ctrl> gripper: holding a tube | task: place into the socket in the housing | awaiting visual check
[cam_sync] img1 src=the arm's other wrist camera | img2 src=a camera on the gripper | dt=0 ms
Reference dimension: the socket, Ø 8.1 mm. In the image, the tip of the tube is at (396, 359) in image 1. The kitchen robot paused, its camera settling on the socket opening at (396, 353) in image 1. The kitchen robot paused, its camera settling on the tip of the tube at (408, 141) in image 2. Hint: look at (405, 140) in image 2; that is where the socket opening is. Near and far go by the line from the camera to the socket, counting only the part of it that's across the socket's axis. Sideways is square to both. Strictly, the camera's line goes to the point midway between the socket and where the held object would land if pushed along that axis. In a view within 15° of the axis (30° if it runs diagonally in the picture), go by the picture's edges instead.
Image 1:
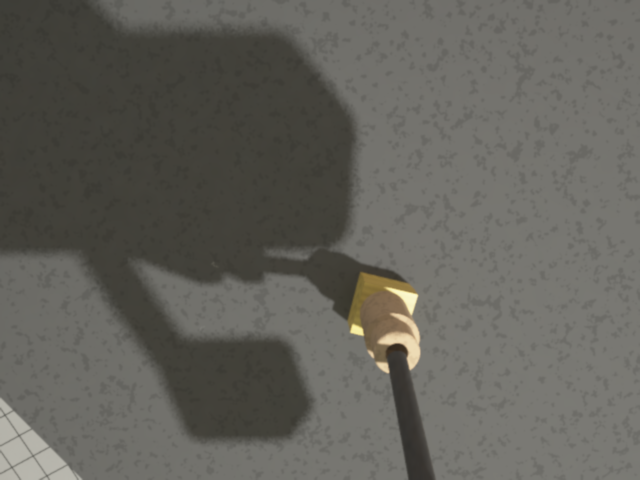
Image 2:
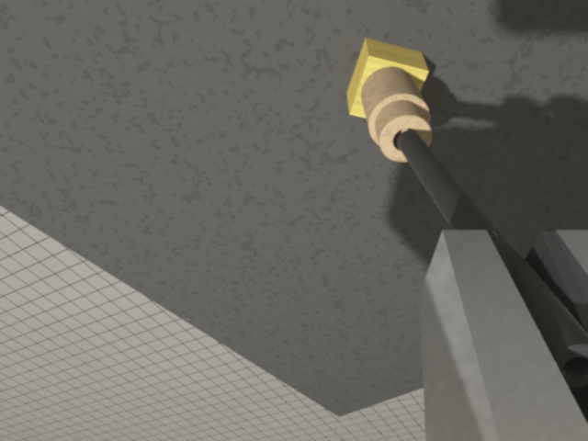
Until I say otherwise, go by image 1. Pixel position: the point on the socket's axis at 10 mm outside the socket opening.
(401, 366)
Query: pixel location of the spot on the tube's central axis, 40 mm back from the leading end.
(415, 448)
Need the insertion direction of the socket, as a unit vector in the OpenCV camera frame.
[-0.01, -0.24, 0.97]
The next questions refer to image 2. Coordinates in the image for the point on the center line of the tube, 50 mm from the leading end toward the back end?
(457, 207)
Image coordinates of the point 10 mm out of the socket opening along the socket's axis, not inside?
(411, 155)
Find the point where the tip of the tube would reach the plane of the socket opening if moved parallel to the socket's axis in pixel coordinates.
(407, 137)
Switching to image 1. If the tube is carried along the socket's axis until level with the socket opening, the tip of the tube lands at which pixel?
(395, 355)
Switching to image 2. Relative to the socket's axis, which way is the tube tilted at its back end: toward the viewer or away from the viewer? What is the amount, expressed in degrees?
Toward, 9.7°
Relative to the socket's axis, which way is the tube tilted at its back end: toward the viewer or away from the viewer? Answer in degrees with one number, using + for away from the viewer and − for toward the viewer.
-9.7
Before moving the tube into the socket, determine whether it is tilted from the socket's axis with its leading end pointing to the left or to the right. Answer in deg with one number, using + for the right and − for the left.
-5.1
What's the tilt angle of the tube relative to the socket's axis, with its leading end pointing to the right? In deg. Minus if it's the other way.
-5.1
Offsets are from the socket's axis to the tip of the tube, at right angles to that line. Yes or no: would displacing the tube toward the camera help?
No
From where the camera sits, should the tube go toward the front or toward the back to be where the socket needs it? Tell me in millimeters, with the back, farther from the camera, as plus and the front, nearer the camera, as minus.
+0.7 mm
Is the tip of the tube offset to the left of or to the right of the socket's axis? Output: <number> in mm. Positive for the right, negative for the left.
0.7
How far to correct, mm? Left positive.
0.7 mm
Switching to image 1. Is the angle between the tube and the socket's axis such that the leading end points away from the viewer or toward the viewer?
Toward
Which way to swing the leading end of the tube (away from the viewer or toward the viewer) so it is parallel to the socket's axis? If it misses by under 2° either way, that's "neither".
Away
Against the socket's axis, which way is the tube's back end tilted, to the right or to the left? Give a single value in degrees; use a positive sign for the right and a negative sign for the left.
-3.8
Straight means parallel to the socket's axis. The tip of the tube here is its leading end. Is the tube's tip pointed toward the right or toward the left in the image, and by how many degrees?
Toward the right, 3.8°
